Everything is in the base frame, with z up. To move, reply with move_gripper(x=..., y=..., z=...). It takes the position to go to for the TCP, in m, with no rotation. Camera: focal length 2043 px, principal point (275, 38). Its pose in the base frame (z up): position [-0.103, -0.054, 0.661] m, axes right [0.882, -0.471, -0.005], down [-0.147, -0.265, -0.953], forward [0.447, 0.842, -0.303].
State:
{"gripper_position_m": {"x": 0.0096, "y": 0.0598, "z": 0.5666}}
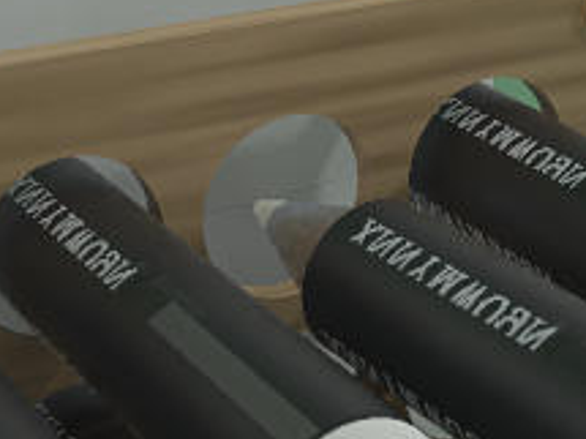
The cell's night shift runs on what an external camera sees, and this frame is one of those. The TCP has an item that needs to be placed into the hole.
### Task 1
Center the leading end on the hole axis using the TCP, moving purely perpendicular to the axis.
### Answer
move_gripper(x=0.0148, y=0.0598, z=0.5649)
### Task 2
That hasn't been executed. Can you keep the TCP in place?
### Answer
move_gripper(x=0.0096, y=0.0598, z=0.5666)
